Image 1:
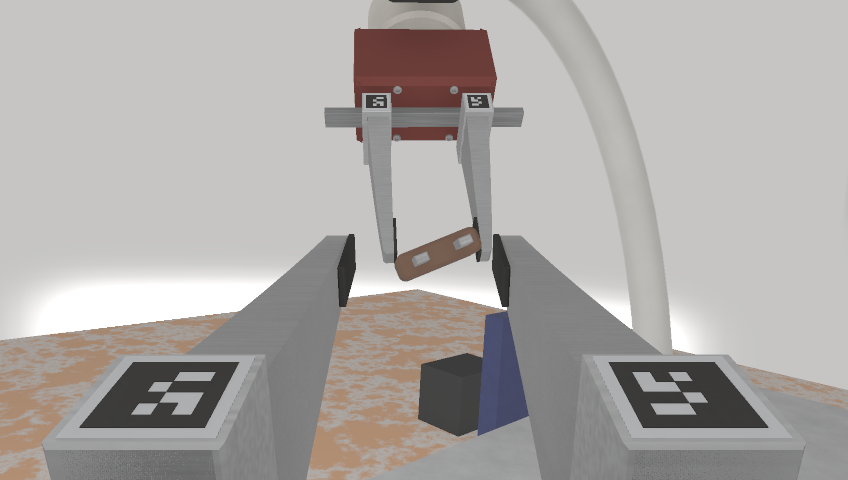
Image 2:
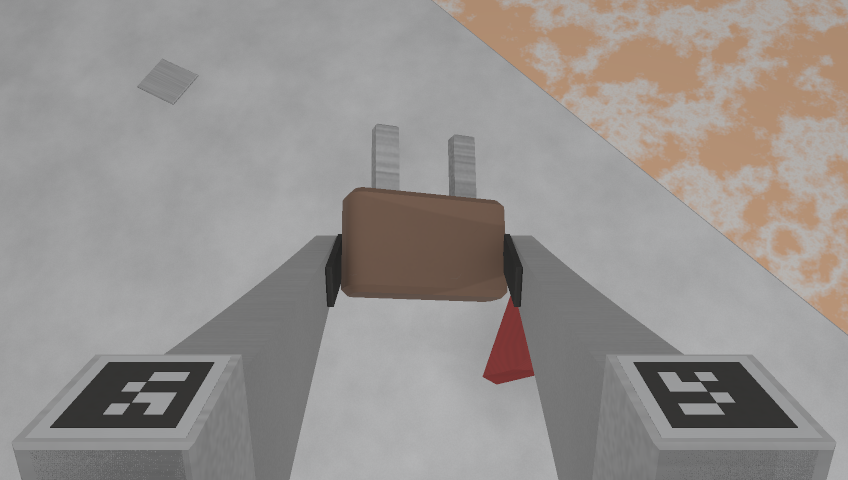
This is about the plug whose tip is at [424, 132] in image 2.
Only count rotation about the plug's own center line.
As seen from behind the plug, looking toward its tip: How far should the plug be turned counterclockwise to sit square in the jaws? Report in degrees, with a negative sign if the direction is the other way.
21
